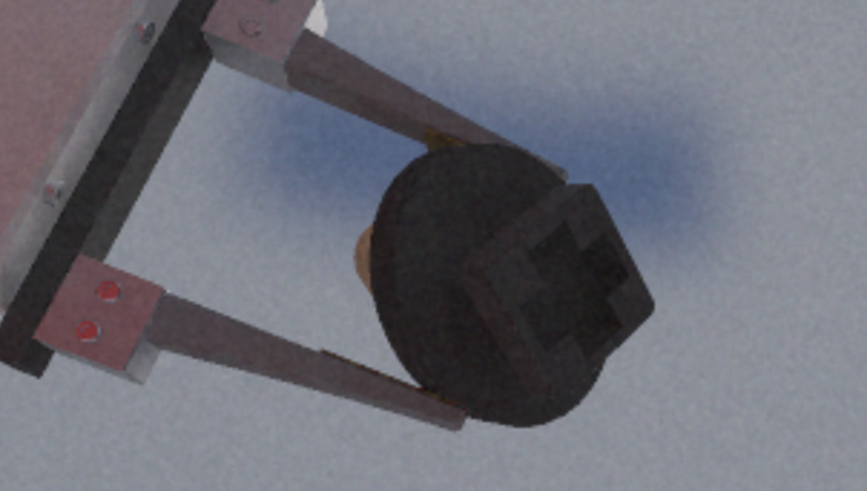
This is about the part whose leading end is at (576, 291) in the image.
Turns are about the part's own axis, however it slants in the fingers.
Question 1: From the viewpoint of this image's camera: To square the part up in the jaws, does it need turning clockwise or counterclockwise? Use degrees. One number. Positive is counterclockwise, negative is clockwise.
27
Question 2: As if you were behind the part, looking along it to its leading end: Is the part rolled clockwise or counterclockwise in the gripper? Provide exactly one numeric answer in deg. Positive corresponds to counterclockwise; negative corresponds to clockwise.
27
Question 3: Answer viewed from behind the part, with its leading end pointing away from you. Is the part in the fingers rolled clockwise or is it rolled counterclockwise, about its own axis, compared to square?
counterclockwise
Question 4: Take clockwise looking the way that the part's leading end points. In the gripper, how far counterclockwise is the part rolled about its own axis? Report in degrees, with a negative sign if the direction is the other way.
27
